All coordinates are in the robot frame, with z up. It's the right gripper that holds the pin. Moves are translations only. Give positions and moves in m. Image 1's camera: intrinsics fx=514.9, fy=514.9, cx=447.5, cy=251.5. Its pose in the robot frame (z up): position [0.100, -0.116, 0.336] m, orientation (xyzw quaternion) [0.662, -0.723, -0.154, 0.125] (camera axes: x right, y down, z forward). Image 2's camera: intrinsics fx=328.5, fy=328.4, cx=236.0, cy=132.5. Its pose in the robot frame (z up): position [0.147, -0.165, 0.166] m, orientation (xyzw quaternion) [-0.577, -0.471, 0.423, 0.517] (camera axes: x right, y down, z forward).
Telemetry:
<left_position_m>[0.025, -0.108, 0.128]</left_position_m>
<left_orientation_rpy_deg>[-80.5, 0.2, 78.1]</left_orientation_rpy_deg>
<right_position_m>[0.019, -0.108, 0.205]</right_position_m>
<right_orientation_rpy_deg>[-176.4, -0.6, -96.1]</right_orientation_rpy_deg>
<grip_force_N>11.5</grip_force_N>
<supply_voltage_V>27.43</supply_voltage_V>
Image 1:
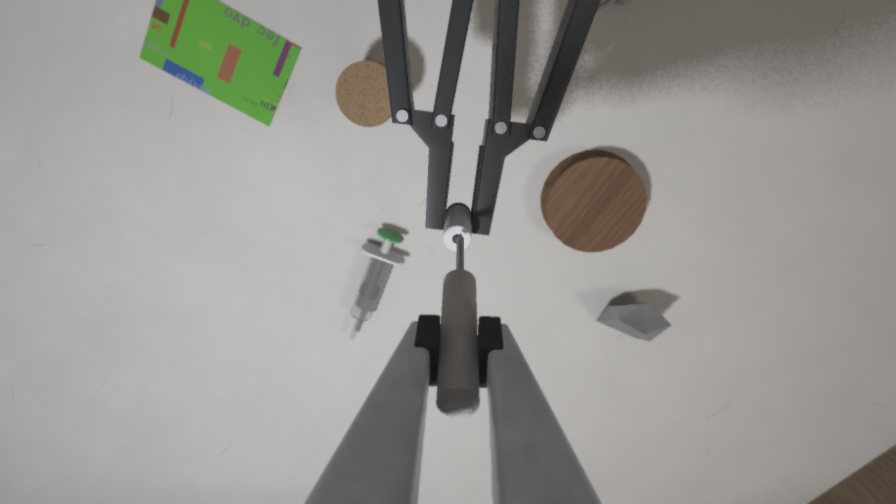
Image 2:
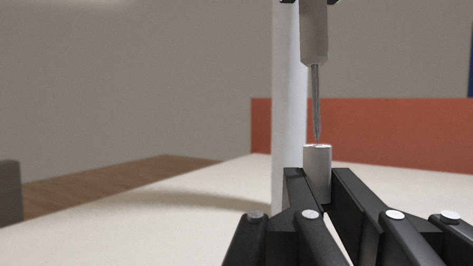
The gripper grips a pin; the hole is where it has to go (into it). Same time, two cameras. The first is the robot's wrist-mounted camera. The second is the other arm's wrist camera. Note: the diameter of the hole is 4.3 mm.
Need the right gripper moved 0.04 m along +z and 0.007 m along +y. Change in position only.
[0.000, 0.007, 0.040]
